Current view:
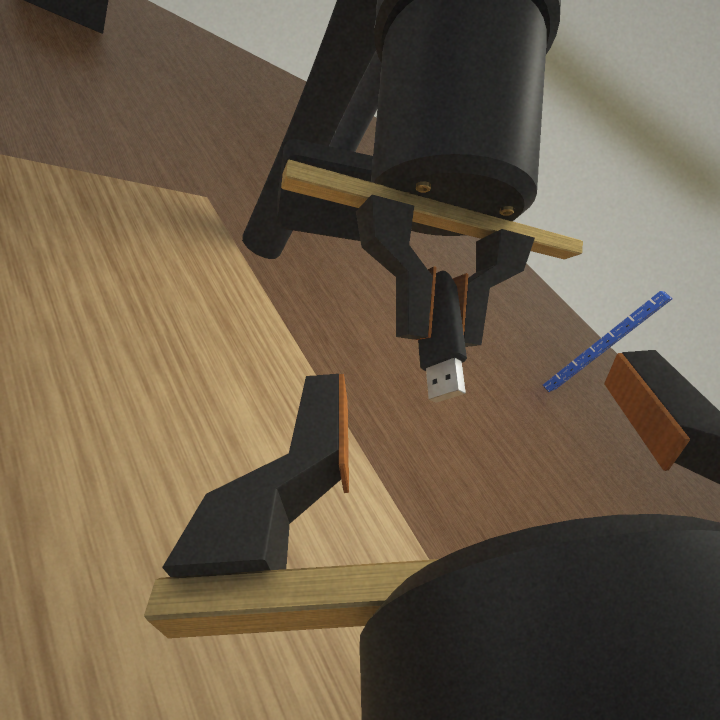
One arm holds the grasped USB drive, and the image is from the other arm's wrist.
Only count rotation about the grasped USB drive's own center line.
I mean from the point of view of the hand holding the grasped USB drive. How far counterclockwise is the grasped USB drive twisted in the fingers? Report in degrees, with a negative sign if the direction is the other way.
25
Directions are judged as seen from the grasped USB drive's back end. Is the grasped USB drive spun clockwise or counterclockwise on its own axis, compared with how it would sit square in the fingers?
counterclockwise
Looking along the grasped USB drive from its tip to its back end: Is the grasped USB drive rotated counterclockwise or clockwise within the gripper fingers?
clockwise
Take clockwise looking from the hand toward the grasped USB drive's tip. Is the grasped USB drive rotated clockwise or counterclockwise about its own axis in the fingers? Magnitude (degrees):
counterclockwise, 25 deg
